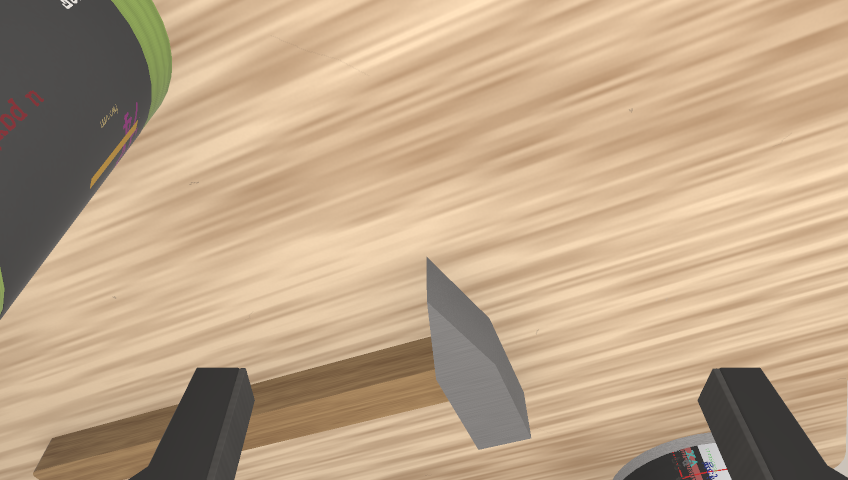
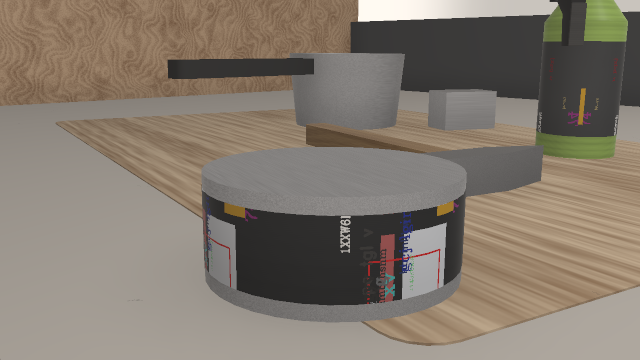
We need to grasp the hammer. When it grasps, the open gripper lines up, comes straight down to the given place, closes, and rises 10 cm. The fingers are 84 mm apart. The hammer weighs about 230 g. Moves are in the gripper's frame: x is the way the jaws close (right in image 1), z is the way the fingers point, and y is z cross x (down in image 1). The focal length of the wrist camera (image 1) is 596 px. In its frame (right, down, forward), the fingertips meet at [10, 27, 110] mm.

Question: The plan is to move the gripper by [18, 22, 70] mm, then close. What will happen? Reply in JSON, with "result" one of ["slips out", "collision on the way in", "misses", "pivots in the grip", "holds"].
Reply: {"result": "misses"}

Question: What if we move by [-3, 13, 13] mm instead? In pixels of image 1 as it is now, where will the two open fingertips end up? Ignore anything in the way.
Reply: [261, 372] and [652, 372]

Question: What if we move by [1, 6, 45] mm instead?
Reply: [297, 252] and [633, 253]

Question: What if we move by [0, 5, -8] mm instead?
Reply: [245, 436] and [712, 436]

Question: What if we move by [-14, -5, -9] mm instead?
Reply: [151, 410] and [651, 410]

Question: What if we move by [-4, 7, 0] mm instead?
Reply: [235, 407] and [671, 407]

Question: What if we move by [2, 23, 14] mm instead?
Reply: [292, 397] and [661, 397]

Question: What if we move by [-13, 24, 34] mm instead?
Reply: [247, 332] and [576, 332]
